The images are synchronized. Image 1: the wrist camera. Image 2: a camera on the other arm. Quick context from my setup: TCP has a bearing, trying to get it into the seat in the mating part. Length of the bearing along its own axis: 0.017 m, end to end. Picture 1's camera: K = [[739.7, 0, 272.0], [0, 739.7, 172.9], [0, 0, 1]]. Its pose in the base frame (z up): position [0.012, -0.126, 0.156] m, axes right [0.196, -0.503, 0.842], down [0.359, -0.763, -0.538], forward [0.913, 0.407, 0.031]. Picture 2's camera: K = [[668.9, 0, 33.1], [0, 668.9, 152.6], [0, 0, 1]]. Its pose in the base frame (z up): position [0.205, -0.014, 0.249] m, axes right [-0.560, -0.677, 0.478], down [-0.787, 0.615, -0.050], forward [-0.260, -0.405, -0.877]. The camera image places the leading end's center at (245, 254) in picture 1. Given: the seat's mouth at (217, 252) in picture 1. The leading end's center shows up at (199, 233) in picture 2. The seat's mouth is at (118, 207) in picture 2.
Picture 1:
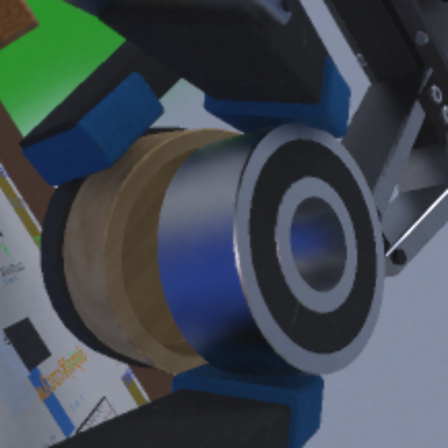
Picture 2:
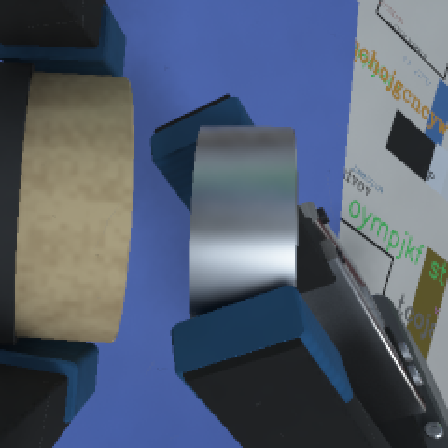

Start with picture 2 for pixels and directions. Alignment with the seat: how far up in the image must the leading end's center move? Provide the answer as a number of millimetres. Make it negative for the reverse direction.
4.0

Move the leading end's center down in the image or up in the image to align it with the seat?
Up

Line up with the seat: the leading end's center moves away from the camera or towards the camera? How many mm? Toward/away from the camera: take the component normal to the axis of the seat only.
3.5 mm towards

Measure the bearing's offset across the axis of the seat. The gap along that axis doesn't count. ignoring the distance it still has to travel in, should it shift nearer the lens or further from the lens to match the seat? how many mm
nearer the lens, 3.5 mm

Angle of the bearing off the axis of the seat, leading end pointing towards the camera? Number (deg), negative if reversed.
-15.9

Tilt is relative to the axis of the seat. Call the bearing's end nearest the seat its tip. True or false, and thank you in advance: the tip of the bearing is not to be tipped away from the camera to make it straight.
True
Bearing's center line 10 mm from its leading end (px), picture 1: (288, 248)
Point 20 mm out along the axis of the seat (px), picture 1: (279, 259)
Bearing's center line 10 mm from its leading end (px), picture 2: (252, 236)
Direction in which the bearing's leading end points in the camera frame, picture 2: [-0.95, -0.02, 0.31]
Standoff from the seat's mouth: 16.5 mm
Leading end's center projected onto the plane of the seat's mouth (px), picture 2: (115, 228)
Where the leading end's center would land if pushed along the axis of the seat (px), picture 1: (195, 248)
